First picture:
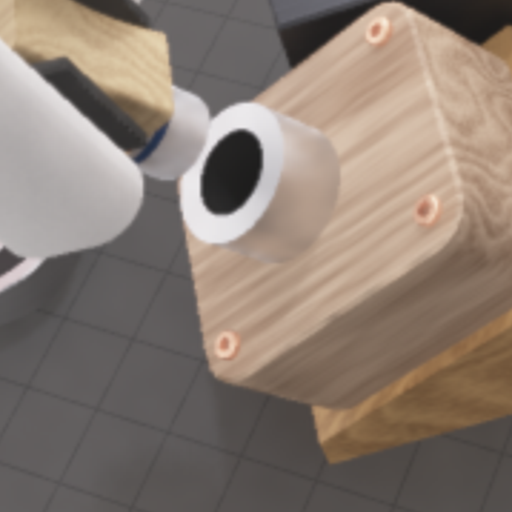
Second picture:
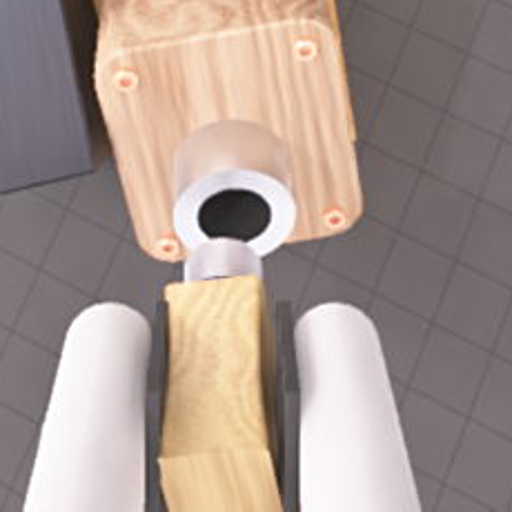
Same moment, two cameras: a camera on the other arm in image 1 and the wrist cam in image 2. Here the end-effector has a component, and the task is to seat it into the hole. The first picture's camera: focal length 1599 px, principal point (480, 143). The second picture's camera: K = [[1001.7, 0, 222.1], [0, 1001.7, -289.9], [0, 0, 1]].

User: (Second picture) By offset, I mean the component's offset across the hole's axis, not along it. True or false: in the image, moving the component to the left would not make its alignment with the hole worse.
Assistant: False
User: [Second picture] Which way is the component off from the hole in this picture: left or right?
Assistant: left
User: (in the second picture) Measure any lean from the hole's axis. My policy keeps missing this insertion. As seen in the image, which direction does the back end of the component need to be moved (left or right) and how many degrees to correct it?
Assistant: Right, 3.0 degrees
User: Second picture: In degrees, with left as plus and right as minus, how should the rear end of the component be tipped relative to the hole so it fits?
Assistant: -3.0°
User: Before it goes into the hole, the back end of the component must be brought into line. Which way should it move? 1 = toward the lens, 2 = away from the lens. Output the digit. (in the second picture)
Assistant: 1
